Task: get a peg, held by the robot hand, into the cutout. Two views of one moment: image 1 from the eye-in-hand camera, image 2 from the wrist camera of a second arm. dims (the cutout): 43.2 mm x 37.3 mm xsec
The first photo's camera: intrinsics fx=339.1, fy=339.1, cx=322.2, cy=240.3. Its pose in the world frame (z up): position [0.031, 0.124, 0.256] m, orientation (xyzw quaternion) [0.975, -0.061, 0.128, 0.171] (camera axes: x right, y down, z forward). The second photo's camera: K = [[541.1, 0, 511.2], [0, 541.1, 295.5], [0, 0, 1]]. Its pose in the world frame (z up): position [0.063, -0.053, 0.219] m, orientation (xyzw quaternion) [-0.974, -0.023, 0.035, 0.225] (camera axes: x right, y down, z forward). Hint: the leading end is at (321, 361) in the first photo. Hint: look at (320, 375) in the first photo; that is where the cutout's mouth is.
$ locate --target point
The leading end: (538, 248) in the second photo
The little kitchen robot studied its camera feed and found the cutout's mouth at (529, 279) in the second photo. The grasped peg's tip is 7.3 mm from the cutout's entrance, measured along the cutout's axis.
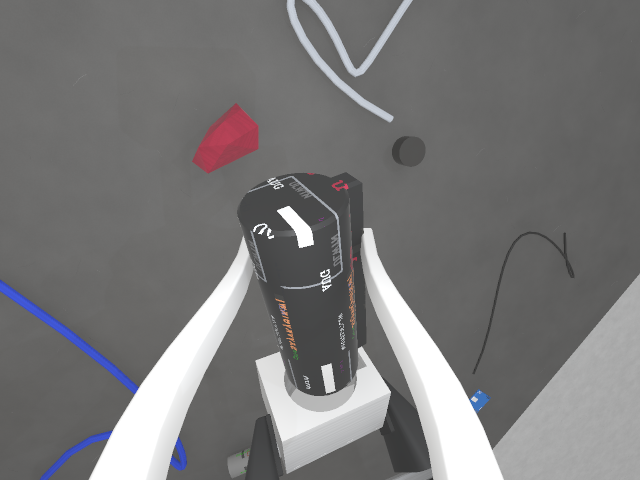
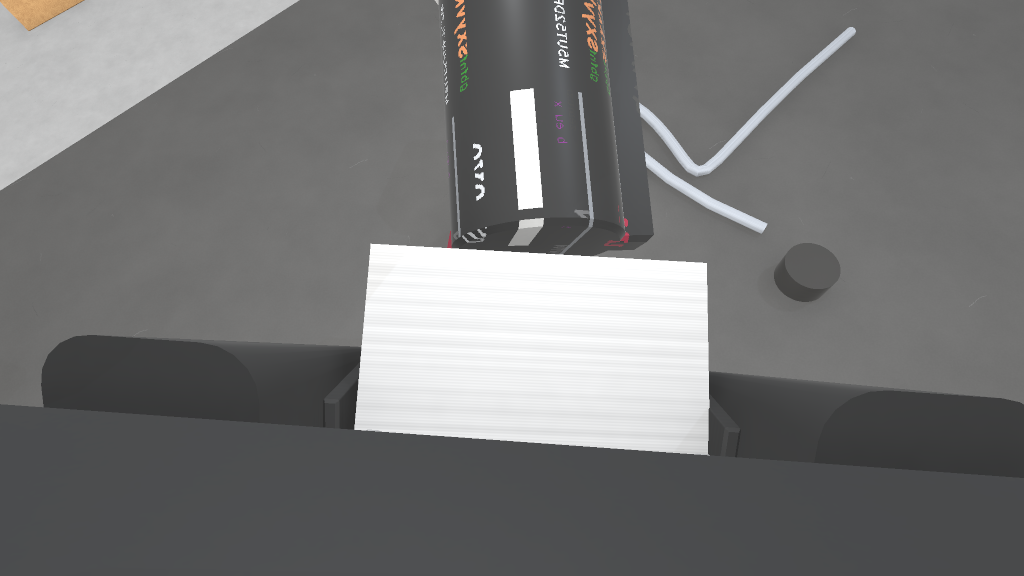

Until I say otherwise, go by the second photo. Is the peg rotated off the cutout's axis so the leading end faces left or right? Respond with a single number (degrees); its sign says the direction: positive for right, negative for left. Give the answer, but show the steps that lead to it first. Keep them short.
Leading end at (538, 248)
50 mm back along its center line: (521, 35)
If it were straight, that would be at (545, 37)
The difference has a component of 24.3 px left
At about 4.37 px/mm, that's 24.3 / 4.37 = 5.6 mm
Its back end leans asin(5.6 / 50) = 6° that way, so its leading end points right
Answer: +6
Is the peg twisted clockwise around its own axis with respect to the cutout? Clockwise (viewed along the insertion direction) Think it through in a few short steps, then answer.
Across its leading end, its midline runs from (443, 251) to (627, 246)
Matched to the cutout, that would run from (443, 253) to (630, 243)
So it's rolled about 6° counterclockwise
Answer: No
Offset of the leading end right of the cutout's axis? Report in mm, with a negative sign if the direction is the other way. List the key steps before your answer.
Leading end at (538, 248), cutout at (529, 279)
Gap along the axis ≈ 7.3 mm
Pushed straight in, it lands at (537, 282)
Its miss has a component of 8.3 px right
Scale that way ≈ 4.78 px/mm
Offset = 8.3 / 4.78 = 1.7 mm
Answer: +1.7
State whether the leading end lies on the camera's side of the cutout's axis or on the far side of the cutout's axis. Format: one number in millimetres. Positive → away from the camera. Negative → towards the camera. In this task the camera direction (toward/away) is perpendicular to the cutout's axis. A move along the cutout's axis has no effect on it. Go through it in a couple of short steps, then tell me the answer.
The second photo: leading end at (538, 248), cutout at (529, 279)
The first photo: leading end at (321, 361), cutout at (320, 375)
Let g be the gap along the axis, d the offset away from the second photo's camera, and s the offset to the right in the second photo
s ≈ 1.7 mm
In the second photo it looks 6.6 mm out along the axis: 0.98 g - 0.2 d = 6.6
In the first photo it looks 6.8 mm out along the axis: 0.53 g + 0.8 d + 0.27 s = 6.8
Solving: g = 7.4 mm, d = 3.1 mm
Answer: +3.1
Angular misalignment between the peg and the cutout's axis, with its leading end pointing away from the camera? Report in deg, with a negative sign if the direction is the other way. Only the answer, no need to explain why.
+1
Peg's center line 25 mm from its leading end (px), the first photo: (316, 331)
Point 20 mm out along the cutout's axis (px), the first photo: (320, 351)
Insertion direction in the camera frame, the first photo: [0.00, 0.81, 0.59]
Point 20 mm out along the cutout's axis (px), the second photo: (532, 187)
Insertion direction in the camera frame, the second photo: [-0.04, 0.99, -0.17]
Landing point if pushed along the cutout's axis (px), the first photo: (321, 369)
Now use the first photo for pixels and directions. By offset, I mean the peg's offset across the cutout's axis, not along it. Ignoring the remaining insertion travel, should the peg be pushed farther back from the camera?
No.
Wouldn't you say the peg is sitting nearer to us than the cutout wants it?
No
